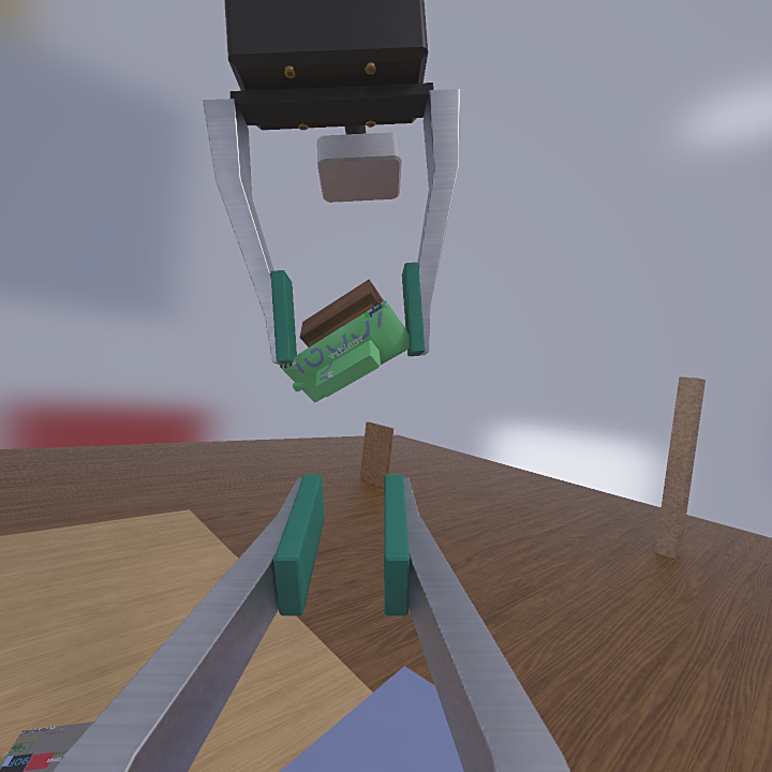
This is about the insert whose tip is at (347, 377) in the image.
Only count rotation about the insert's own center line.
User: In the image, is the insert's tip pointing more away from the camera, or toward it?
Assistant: Toward

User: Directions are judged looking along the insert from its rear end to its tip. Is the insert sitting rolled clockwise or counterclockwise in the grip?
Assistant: Clockwise
